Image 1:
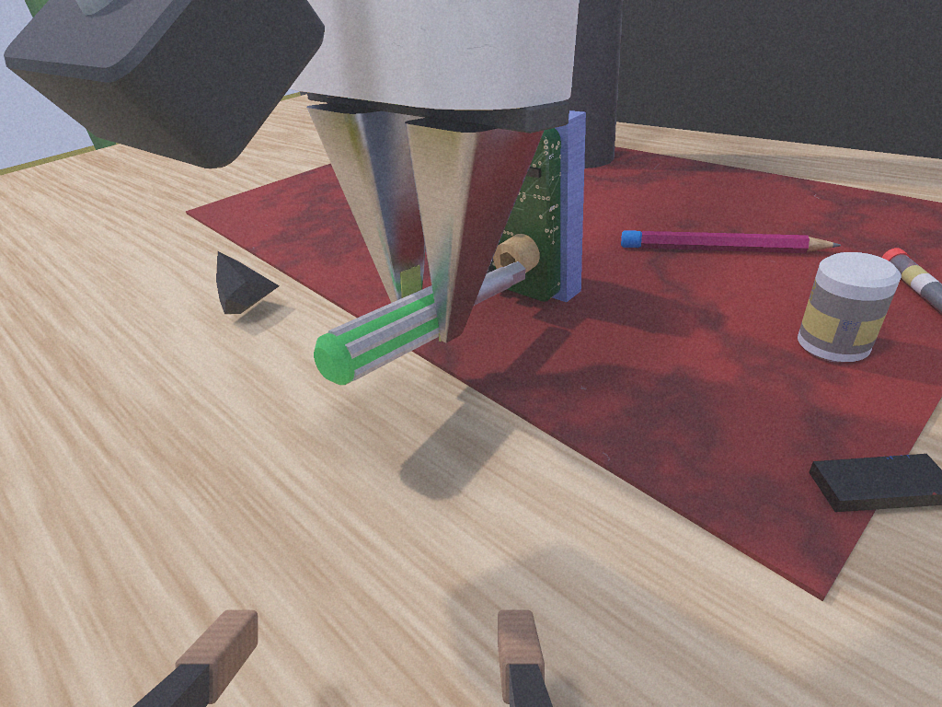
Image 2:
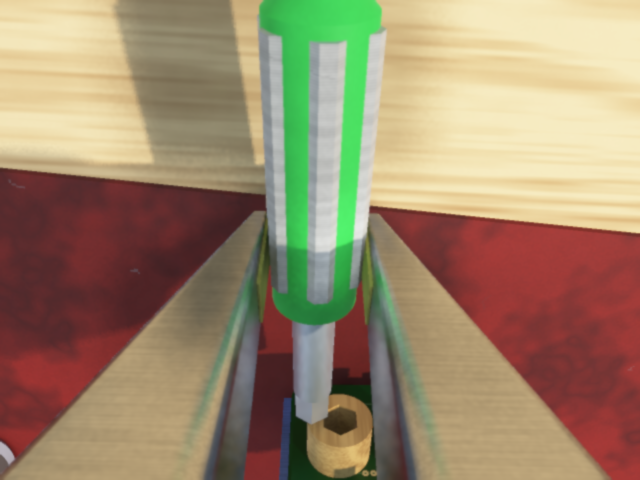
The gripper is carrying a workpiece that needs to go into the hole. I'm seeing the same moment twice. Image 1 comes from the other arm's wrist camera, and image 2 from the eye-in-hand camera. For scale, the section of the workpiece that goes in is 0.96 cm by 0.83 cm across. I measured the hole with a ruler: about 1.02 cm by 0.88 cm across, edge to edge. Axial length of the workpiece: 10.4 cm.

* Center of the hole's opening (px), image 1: (507, 262)
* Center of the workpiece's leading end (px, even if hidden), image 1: (518, 271)
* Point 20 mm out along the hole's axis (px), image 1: (479, 280)
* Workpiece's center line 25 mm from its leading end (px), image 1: (482, 288)
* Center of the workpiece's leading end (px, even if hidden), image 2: (311, 409)
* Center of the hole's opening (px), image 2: (340, 419)
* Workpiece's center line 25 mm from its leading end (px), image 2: (313, 348)
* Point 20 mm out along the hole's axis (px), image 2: (343, 364)
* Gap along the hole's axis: 1.9 mm
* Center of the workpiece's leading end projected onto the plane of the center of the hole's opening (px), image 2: (311, 414)
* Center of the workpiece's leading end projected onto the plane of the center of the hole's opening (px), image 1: (521, 269)
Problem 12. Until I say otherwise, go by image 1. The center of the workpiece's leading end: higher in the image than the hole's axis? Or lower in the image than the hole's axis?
Lower
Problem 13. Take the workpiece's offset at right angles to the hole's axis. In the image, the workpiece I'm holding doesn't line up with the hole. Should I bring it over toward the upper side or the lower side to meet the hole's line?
upper
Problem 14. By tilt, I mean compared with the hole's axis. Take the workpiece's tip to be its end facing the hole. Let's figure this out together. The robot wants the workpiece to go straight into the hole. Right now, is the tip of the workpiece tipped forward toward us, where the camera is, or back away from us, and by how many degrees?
Back away from us, 5 degrees.
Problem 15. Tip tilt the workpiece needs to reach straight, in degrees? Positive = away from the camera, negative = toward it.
-5°
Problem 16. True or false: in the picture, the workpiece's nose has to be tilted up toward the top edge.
True
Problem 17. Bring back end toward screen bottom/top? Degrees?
Toward screen bottom, 6°
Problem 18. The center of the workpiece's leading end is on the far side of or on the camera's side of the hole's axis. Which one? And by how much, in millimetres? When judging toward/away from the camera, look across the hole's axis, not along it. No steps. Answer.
4.8 mm to the camera's side
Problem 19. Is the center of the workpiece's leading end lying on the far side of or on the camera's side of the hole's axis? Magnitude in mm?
4.8 mm to the camera's side
